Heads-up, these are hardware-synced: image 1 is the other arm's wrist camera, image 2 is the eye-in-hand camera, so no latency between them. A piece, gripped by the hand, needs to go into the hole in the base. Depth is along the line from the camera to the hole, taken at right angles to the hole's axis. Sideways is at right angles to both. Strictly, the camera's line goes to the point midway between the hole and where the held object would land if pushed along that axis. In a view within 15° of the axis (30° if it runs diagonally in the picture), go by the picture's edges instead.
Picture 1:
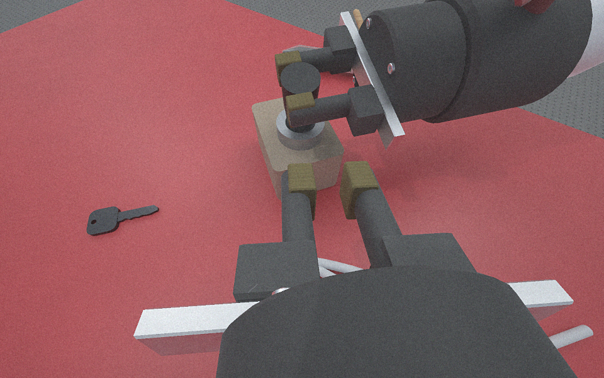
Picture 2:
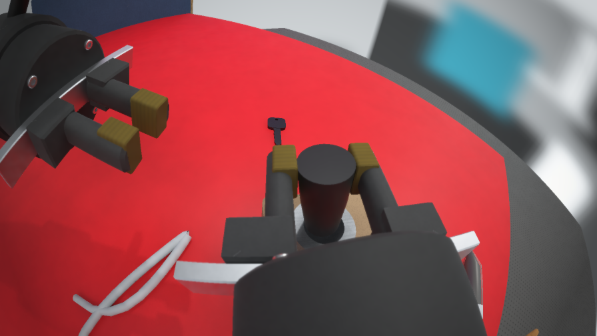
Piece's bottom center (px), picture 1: (299, 121)
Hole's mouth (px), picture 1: (300, 121)
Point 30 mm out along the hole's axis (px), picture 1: (300, 85)
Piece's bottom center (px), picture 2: (321, 221)
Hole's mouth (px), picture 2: (324, 225)
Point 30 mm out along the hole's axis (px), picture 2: (342, 189)
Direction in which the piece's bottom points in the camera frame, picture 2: [0.04, 0.72, 0.69]
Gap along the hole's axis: 2.3 mm
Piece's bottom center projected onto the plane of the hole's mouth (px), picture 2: (320, 223)
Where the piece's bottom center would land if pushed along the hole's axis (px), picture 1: (299, 123)
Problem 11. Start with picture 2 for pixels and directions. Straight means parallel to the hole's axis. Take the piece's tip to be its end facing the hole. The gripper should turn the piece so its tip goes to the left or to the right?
So the tip goes to the left.
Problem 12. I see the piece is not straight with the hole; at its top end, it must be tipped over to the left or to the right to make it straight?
It must be tipped to the right.
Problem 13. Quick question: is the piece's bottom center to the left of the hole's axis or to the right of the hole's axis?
Left
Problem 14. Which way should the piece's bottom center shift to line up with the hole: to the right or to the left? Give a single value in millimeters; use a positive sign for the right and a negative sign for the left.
+2.0
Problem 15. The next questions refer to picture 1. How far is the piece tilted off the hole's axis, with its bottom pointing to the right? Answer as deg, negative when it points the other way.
0
